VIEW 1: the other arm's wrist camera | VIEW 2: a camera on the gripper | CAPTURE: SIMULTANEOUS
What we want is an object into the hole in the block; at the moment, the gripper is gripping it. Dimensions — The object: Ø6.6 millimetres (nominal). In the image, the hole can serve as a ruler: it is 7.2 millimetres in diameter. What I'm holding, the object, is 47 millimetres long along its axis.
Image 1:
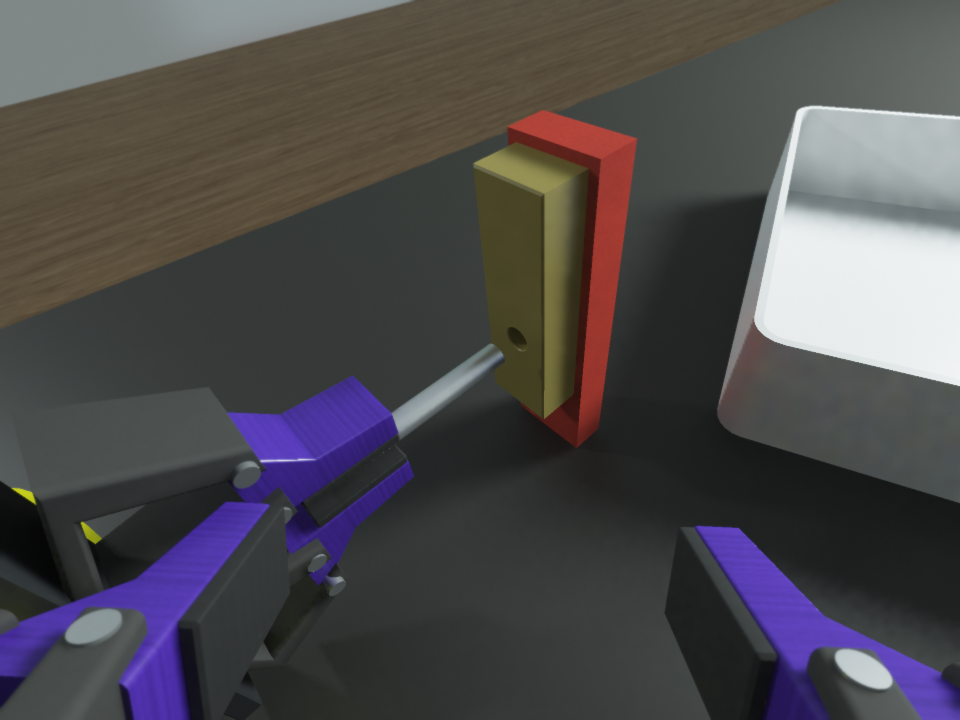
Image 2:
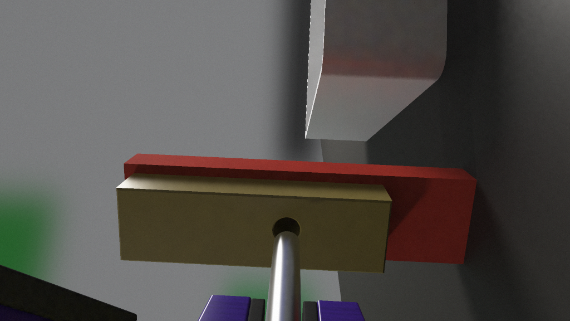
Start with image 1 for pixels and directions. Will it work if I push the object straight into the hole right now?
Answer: Yes. It's lined up and straight, so guide it straight in.
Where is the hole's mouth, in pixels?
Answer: (517, 339)
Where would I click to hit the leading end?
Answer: (496, 354)
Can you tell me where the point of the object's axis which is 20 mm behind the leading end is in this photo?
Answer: (438, 395)
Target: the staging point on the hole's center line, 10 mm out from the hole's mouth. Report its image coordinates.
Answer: (490, 358)
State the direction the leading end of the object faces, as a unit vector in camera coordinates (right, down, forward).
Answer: [0.74, -0.53, 0.41]
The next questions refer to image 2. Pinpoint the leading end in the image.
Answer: (286, 243)
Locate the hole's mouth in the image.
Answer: (286, 230)
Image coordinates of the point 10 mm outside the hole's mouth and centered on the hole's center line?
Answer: (285, 246)
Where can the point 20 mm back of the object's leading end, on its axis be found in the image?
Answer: (284, 285)
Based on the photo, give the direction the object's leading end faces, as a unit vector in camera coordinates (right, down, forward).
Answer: [0.03, -0.26, 0.96]
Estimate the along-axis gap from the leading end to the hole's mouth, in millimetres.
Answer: 8
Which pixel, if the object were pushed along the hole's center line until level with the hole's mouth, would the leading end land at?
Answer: (287, 230)
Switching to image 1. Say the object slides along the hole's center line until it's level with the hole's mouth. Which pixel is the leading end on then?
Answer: (516, 339)
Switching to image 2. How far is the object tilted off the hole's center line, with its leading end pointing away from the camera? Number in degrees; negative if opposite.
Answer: 0
